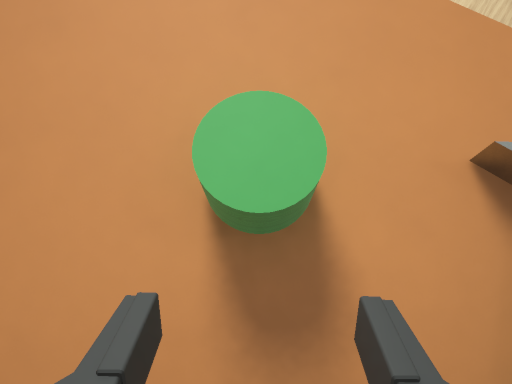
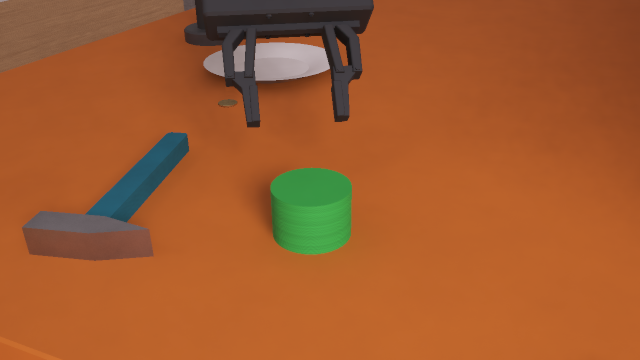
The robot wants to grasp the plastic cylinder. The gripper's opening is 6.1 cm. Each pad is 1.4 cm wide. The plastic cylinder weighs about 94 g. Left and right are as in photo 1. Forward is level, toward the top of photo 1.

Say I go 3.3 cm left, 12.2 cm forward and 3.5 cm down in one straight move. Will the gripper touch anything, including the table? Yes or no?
Yes
